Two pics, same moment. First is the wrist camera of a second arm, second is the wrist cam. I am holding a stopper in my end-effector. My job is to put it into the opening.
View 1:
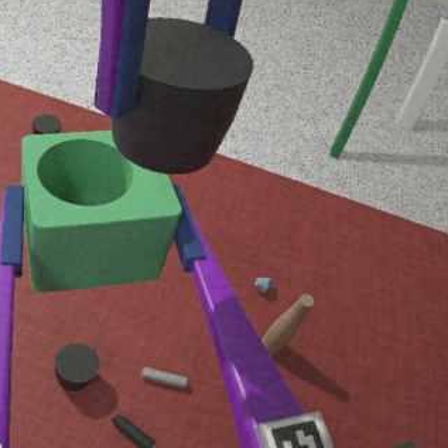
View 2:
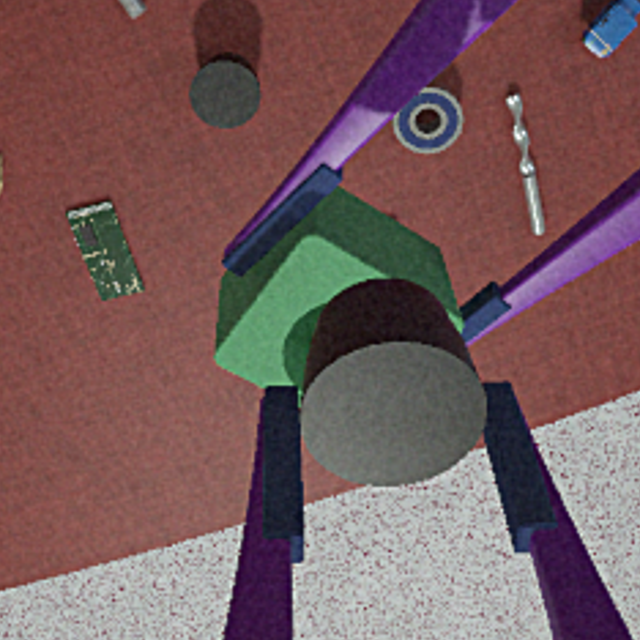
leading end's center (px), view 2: (382, 335)
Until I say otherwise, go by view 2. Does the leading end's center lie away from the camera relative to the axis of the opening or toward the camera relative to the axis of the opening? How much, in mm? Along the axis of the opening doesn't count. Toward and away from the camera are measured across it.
toward, 29.3 mm
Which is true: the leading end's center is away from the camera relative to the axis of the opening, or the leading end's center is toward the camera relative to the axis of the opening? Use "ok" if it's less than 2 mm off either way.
toward
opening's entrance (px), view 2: (348, 354)
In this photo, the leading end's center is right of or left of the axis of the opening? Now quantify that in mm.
right, 8.4 mm
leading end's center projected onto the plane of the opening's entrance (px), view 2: (368, 250)
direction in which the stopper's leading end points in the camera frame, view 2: [0.01, -0.52, 0.86]
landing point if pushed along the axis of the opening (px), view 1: (143, 226)
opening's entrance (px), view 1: (85, 170)
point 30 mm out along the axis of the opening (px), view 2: (356, 429)
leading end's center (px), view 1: (164, 138)
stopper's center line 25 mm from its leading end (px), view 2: (393, 411)
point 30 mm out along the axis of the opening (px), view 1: (93, 99)
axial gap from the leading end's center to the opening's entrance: 35.8 mm
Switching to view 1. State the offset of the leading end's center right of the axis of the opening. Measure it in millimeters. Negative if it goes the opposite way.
+22.0
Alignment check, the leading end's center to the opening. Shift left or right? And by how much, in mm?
left, 22.0 mm
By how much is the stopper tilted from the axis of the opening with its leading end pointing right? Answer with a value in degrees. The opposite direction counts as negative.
0
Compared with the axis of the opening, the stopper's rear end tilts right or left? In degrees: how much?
0 degrees
